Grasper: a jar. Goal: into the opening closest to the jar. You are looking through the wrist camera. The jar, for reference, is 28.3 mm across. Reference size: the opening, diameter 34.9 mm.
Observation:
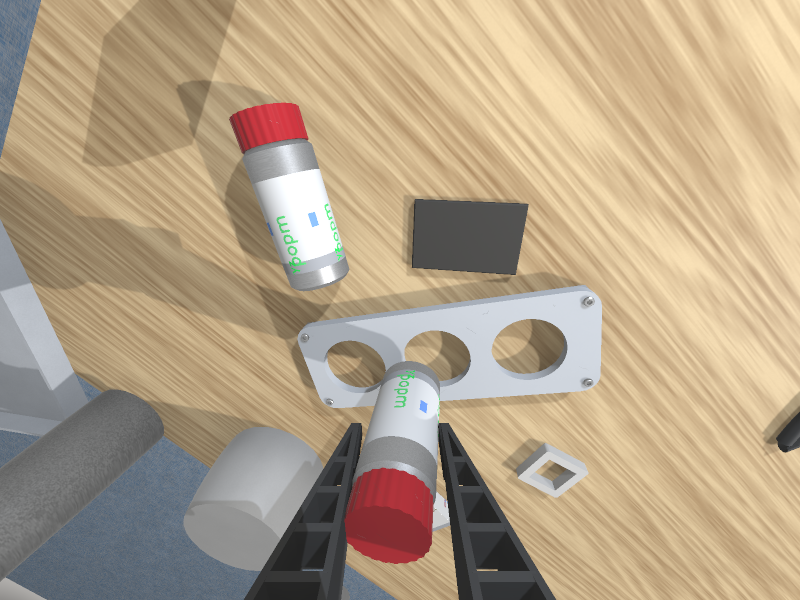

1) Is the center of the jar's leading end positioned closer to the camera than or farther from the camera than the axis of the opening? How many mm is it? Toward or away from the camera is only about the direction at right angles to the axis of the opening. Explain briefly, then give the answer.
Leading end at [411, 382], opening at [436, 359]
Gap along the axis ≈ 12.5 mm
Pushed straight in, it lands at [414, 367]
Its miss has a component of 10.9 px farther from the camera
Scale that way ≈ 1.58 px/mm
Offset = 10.9 / 1.58 = 6.9 mm
=> farther, 6.9 mm
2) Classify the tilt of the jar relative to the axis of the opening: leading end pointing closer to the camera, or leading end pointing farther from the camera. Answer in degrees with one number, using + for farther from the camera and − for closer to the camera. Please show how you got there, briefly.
Leading end at [411, 382]
50 mm back along its center line: [396, 472]
If it were straight, that would be at [395, 473]
The difference has a component of 1.3 px closer to the camera
At about 1.92 px/mm, that's 1.3 / 1.92 = 0.7 mm
Its back end leans asin(0.7 / 50) = 1° that way, so its leading end points farther from the camera
=> 1
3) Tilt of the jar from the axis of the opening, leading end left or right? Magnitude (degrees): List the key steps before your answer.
Leading end at [411, 382]
50 mm back along its center line: [396, 472]
If it were straight, that would be at [395, 473]
The difference has a component of 1.2 px right
At about 2.83 px/mm, that's 1.2 / 2.83 = 0.4 mm
Its back end leans asin(0.4 / 50) = 0° that way
=> 0 deg
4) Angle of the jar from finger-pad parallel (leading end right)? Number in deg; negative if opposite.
8
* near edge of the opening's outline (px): [440, 330]
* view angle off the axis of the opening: 35 deg
